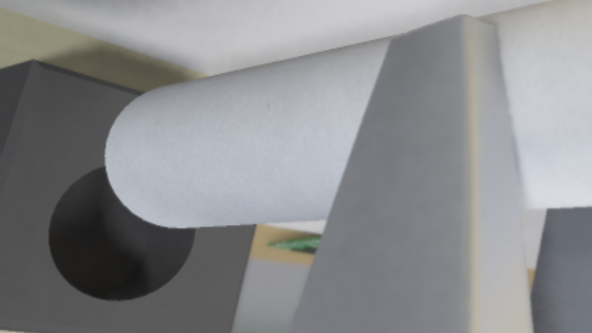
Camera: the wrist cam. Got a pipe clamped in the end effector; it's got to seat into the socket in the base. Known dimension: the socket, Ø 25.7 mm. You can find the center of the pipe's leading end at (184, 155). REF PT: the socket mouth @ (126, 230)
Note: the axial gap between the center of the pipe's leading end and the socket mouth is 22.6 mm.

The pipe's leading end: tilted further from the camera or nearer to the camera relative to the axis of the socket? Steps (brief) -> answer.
Leading end at (184, 155)
50 mm back along its center line: (356, 132)
If it were straight, that would be at (366, 128)
The difference has a component of 9.9 px nearer to the camera
At about 5.85 px/mm, that's 9.9 / 5.85 = 1.7 mm
Its back end leans asin(1.7 / 50) = 2° that way, so its leading end points further from the camera
Answer: further

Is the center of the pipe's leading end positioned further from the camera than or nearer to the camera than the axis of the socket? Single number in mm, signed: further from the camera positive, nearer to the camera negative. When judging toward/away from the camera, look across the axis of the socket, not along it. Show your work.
Leading end at (184, 155), socket at (126, 230)
Gap along the axis ≈ 22.6 mm
Pushed straight in, it lands at (119, 165)
Its miss has a component of 2.0 px nearer to the camera
Scale that way ≈ 5.74 px/mm
Offset = 2.0 / 5.74 = 0.3 mm
Answer: -0.3

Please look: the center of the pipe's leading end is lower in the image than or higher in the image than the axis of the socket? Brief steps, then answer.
Leading end at (184, 155), socket at (126, 230)
Gap along the axis ≈ 22.6 mm
Pushed straight in, it lands at (119, 165)
Its miss has a component of 66.1 px toward the top of the picture
Scale that way ≈ 5.33 px/mm
Offset = 66.1 / 5.33 = 12.4 mm
Answer: higher

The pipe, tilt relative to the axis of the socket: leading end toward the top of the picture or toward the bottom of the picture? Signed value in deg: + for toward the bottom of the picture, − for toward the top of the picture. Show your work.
Leading end at (184, 155)
50 mm back along its center line: (356, 132)
If it were straight, that would be at (366, 128)
The difference has a component of 2.5 px toward the bottom of the picture
At about 6.79 px/mm, that's 2.5 / 6.79 = 0.4 mm
Its back end leans asin(0.4 / 50) = 0° that way
Answer: 0
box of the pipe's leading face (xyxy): [105, 85, 253, 227]
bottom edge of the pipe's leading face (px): (189, 227)
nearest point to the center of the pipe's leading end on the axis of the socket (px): (191, 226)
